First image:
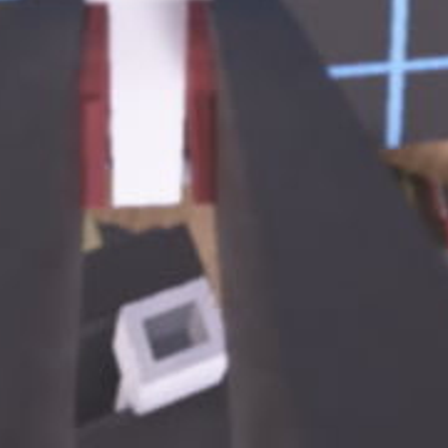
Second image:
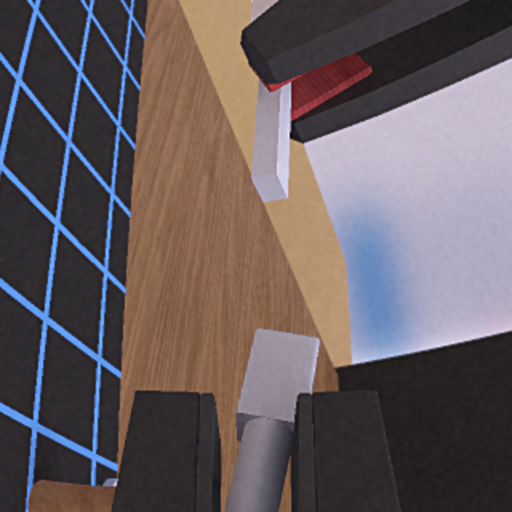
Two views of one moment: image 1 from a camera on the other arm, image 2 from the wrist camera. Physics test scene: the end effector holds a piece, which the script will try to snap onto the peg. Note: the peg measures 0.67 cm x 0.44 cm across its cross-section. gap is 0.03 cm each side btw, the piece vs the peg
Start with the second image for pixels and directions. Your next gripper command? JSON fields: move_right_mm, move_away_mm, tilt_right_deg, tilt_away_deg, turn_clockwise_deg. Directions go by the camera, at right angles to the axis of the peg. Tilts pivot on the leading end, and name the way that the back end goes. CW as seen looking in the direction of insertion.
{"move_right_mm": -3.8, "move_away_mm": -2.5, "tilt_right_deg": 8, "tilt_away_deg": 1, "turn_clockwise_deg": -17}
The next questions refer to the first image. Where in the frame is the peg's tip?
(146, 183)
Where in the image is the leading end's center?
(175, 330)
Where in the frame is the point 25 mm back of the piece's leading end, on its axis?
(159, 386)
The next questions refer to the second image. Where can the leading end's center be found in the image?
(286, 350)
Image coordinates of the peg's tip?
(269, 188)
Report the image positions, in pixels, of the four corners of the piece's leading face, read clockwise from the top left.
(256, 326), (320, 336), (314, 372), (256, 362)
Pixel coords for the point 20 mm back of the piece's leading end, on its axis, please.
(259, 475)
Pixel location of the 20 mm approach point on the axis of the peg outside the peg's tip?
(263, 291)
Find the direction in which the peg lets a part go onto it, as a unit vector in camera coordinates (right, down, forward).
[0.06, -0.68, 0.73]
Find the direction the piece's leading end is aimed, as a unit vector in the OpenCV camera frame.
[0.20, -0.65, 0.73]
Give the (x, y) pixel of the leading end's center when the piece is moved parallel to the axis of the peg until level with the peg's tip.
(292, 198)
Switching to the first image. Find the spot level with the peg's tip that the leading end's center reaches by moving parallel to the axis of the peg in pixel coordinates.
(181, 208)
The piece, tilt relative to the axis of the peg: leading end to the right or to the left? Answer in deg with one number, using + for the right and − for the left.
4
